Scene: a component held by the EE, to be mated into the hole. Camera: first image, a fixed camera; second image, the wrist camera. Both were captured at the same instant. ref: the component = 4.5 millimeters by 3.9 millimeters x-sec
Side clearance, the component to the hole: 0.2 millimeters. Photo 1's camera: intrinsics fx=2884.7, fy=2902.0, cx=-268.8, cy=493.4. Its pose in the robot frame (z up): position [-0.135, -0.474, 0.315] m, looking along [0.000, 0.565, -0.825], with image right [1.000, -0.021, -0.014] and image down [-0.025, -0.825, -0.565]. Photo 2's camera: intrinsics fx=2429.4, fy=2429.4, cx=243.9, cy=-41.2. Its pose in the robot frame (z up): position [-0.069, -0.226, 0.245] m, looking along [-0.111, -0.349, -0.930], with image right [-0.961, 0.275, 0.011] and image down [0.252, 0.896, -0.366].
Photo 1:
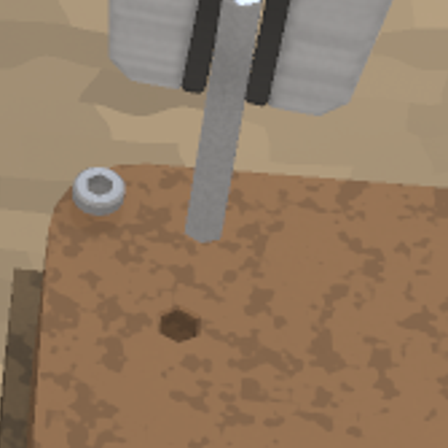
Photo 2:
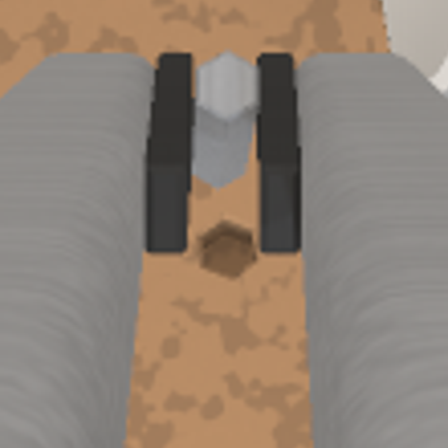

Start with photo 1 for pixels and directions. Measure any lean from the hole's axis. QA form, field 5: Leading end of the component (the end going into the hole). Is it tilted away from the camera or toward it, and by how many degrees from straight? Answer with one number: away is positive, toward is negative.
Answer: -8.6°
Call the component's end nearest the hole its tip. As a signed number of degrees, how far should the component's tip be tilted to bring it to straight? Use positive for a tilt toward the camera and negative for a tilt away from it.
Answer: -8.6°
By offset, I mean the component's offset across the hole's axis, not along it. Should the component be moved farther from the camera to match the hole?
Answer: Yes
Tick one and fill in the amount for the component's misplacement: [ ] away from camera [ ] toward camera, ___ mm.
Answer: Toward camera, 1.7 mm
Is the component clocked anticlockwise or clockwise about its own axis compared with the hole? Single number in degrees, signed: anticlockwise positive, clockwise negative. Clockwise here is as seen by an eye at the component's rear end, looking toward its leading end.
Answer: -8.0
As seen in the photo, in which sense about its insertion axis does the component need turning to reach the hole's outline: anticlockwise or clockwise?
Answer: anticlockwise
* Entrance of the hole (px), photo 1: [179, 323]
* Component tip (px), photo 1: [203, 231]
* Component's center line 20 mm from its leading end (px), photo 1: [228, 85]
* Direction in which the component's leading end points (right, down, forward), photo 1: [-0.01, 0.68, 0.73]
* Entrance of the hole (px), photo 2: [228, 246]
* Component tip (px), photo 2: [218, 159]
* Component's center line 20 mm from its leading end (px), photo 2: [223, 115]
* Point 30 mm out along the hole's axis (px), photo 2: [230, 134]
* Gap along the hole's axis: 18.5 mm
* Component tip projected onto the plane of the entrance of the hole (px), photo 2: [218, 226]
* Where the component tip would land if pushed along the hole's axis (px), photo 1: [183, 336]
